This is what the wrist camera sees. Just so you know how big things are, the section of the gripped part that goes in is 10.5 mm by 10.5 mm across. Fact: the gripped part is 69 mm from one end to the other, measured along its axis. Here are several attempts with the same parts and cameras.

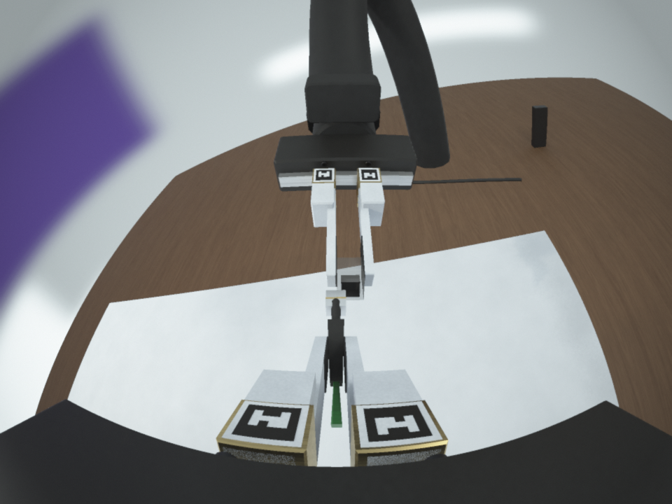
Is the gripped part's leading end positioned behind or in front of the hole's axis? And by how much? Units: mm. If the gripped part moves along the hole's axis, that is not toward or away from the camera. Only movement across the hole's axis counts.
2.8 mm in front
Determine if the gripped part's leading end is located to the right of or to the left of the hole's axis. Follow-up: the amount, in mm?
8.3 mm left
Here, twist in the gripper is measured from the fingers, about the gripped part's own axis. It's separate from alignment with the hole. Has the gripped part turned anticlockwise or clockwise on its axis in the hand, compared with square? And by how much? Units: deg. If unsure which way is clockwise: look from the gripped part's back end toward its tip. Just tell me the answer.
0°
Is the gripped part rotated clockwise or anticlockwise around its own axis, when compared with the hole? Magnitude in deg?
1° clockwise
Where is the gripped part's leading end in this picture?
(335, 295)
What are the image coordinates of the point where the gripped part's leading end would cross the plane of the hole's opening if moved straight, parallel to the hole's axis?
(336, 286)

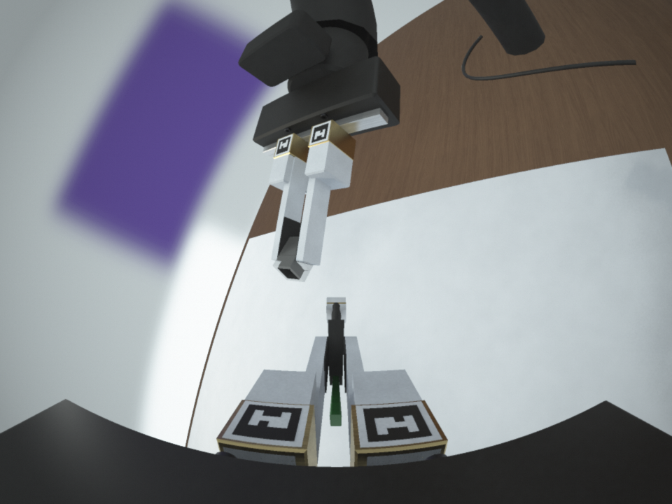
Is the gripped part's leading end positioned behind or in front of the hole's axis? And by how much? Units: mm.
10.7 mm in front
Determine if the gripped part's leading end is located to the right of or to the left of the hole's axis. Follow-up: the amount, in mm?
33.0 mm right
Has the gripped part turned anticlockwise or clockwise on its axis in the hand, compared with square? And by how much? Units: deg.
0°
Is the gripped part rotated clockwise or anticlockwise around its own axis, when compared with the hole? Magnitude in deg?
25° clockwise
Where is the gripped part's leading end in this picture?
(336, 303)
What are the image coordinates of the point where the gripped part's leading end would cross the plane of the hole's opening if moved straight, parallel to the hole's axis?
(341, 293)

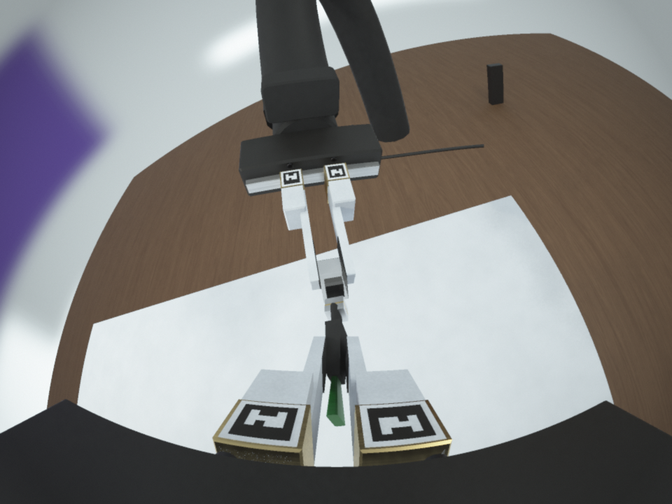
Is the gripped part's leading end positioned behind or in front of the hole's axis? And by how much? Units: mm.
2.7 mm in front
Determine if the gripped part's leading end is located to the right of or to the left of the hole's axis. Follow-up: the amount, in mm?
0.8 mm left
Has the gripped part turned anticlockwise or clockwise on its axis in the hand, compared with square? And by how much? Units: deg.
15° anticlockwise
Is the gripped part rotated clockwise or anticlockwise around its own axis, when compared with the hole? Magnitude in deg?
11° anticlockwise
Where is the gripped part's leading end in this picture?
(336, 303)
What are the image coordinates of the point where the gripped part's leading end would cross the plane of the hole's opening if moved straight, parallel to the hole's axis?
(333, 288)

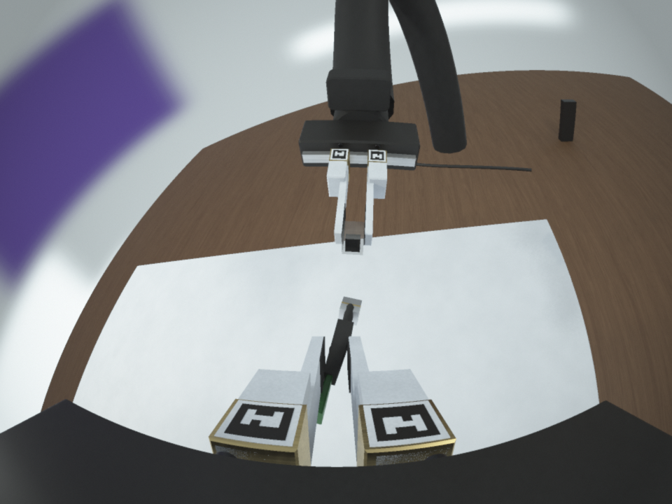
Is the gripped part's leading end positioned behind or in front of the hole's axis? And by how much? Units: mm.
2.6 mm behind
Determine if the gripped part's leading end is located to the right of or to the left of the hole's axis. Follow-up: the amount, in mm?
3.5 mm right
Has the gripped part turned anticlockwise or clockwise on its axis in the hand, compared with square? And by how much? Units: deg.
5° clockwise
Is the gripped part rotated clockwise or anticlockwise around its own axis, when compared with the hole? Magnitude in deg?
5° clockwise
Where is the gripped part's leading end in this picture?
(352, 304)
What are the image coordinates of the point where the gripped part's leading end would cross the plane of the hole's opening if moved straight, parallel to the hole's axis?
(357, 249)
